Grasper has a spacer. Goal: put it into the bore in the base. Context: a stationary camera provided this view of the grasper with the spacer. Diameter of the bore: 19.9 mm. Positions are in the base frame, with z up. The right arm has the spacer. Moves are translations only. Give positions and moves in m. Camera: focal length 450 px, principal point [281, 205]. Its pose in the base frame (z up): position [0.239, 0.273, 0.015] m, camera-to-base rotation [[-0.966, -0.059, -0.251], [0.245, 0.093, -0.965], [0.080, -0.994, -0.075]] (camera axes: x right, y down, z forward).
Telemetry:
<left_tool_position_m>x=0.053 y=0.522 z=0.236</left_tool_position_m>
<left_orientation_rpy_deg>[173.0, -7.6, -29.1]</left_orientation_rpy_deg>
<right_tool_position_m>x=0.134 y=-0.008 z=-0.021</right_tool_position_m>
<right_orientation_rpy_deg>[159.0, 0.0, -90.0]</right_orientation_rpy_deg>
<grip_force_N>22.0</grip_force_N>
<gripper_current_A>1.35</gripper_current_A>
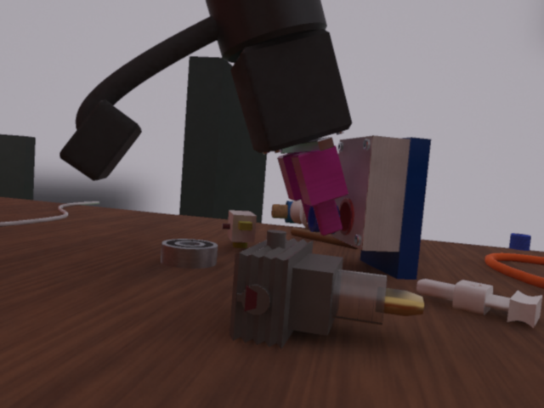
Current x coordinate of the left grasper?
0.053 m

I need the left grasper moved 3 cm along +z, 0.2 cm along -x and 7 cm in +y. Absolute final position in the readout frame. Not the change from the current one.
x=0.051 y=0.592 z=0.266
